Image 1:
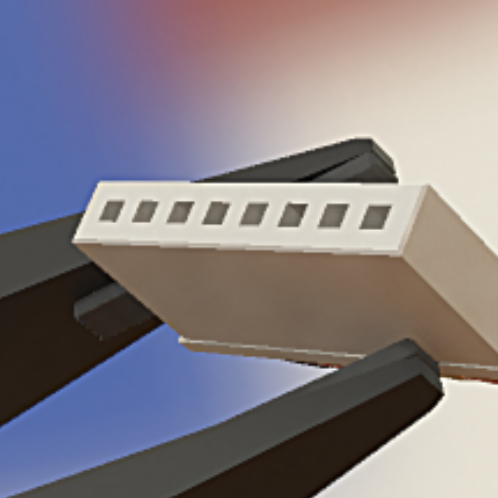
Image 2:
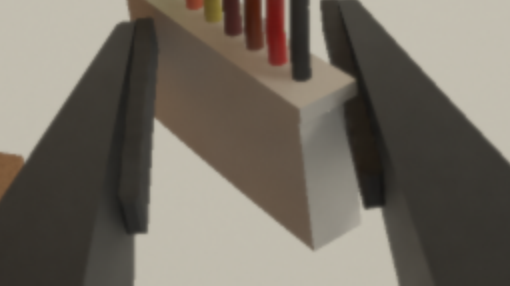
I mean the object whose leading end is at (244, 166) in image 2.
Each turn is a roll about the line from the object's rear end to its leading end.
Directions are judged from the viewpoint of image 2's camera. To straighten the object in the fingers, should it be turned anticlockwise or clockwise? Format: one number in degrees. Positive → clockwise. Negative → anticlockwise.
32

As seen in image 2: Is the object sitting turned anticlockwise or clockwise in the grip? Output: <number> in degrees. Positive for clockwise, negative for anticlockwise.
-32

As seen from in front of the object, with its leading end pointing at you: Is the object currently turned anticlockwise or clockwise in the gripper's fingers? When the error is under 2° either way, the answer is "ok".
Clockwise
